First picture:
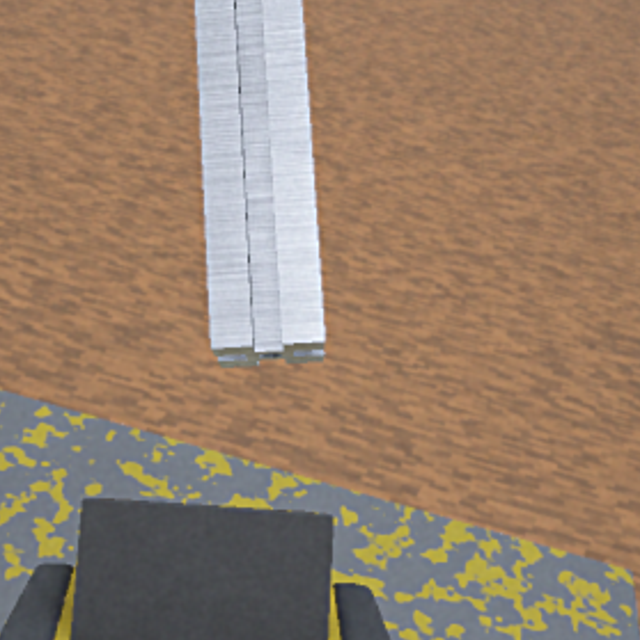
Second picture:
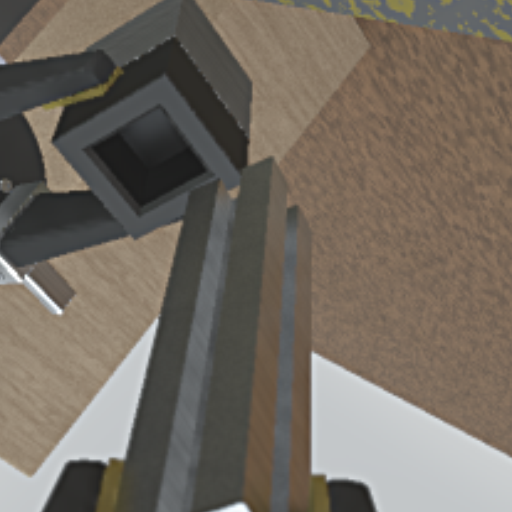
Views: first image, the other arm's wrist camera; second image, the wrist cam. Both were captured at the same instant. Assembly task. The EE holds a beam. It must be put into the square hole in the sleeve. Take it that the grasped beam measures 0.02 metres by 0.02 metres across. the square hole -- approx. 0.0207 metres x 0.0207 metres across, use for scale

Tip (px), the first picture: (270, 355)
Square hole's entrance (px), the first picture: (207, 505)
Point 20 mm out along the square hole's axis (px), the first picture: (216, 378)
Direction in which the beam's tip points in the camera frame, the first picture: [0.04, 0.98, -0.18]
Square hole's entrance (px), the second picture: (149, 162)
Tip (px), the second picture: (251, 211)
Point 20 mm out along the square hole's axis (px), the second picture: (139, 207)
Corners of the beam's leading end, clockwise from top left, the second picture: (189, 190), (273, 155), (312, 231), (230, 263)
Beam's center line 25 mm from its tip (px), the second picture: (244, 269)
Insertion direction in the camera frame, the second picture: [0.06, -0.58, 0.81]
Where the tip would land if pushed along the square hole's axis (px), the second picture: (254, 146)
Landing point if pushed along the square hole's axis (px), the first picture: (261, 508)

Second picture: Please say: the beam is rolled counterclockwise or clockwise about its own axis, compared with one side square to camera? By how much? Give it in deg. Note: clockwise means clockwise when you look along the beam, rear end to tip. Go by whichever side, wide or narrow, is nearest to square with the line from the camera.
32° counterclockwise

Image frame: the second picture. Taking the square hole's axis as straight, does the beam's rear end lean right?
No

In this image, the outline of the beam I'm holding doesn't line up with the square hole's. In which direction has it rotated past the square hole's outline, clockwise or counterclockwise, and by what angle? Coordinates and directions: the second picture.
Clockwise, 6°.

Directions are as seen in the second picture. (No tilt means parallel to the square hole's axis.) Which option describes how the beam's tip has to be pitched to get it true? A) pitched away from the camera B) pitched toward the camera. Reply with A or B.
B

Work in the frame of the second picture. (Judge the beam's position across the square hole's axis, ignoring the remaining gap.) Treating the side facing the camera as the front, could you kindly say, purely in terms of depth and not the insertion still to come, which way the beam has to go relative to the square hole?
Toward the back
